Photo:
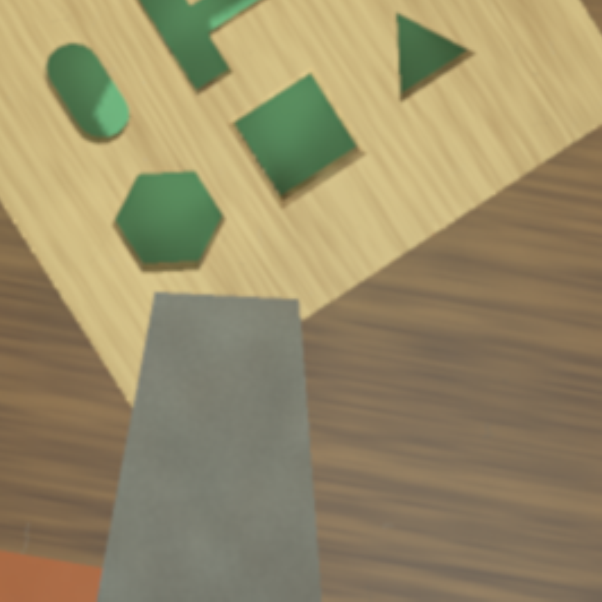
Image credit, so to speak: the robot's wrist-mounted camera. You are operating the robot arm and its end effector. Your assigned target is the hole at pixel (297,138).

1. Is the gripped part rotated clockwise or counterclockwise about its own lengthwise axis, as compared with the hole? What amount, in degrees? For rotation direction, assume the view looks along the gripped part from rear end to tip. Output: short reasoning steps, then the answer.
Across its tip, its midline runs from (154, 360) to (298, 368)
Matched to the hole, that would run from (166, 398) to (287, 330)
So it's rolled about 32° clockwise
Answer: 32° clockwise

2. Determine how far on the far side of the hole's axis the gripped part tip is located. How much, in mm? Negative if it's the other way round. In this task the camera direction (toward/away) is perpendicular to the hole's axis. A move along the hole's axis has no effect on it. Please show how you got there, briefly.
Tip at (226, 364), hole at (297, 138)
Gap along the axis ≈ 80.5 mm
Pushed straight in, it lands at (206, 120)
Its miss has a component of 37.2 px to the near side
Scale that way ≈ 4.19 px/mm
Offset = 37.2 / 4.19 = 8.9 mm
Answer: -8.9

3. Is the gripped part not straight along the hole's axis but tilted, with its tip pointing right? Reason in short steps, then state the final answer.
Tip at (226, 364)
20 mm back along its center line: (219, 503)
If it were straight, that would be at (237, 493)
The difference has a component of 19.4 px left
At about 8.95 px/mm, that's 19.4 / 8.95 = 2.2 mm
Its rear end leans asin(2.2 / 20) = 6° that way, so its tip points right
Answer: yes

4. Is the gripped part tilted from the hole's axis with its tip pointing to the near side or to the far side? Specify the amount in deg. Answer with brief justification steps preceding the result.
If it were straight, the gripped part would be seen about 36° from end-on
It's seen about 39° from end-on
Its rear end leans 39 - 36 = 3° to the far side, so its tip points to the near side
Answer: 3° to the near side

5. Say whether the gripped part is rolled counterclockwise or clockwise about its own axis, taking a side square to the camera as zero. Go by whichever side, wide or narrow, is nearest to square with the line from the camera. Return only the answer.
counterclockwise
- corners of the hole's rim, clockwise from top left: (232, 124), (311, 73), (361, 152), (282, 204)
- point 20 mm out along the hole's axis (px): (310, 179)
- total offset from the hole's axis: 22.2 mm
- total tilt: 7°
